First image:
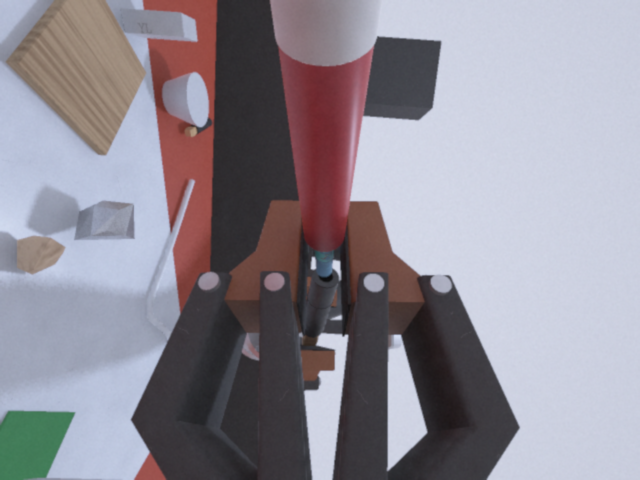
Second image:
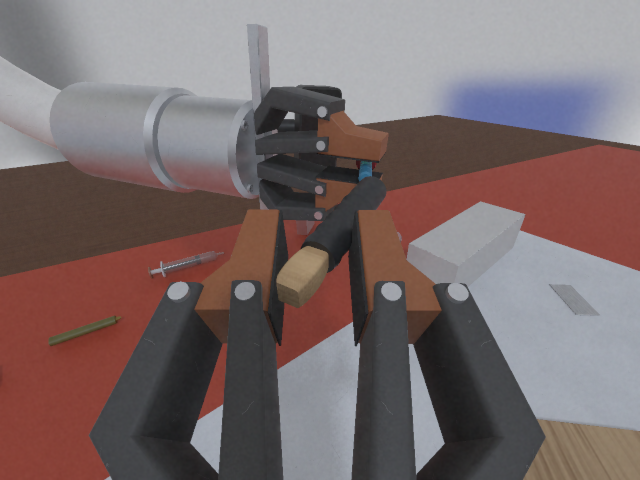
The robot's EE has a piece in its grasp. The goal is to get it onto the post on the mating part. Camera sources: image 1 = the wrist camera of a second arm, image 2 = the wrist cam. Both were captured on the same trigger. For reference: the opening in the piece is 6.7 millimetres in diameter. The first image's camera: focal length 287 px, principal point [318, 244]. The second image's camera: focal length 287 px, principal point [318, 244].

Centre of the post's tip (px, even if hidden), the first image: [324, 269]
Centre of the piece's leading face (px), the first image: [325, 276]
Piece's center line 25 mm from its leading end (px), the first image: [317, 306]
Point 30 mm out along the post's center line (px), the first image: [323, 290]
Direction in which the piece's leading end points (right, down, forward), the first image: [0.14, -0.68, -0.72]
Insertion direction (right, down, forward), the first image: [-0.01, -0.42, -0.91]
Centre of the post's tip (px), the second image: [365, 178]
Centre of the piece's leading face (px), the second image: [372, 189]
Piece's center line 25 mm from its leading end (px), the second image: [347, 220]
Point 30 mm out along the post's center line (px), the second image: [363, 202]
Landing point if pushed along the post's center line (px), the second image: [372, 177]
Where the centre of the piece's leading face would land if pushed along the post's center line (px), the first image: [326, 262]
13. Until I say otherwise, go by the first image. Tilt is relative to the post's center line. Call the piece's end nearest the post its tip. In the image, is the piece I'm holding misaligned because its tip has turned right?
Yes
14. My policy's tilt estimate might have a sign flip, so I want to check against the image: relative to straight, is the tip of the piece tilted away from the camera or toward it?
The tip is tilted away from the camera.
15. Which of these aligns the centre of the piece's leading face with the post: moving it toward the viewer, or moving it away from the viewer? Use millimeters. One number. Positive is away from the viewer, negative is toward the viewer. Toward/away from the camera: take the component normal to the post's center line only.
-3.1
